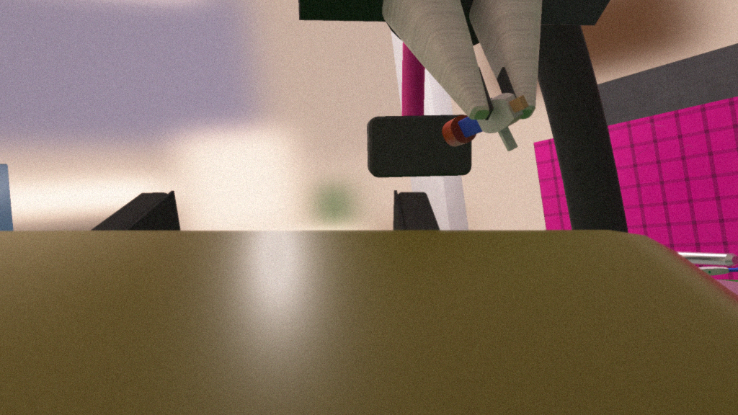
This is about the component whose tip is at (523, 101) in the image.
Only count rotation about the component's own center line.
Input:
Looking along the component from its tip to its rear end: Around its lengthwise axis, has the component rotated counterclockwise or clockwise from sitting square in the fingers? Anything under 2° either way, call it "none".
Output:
Counterclockwise

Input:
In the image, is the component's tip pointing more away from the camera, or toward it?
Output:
Toward

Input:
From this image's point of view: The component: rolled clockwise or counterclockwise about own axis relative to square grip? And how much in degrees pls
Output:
Counterclockwise, 26°
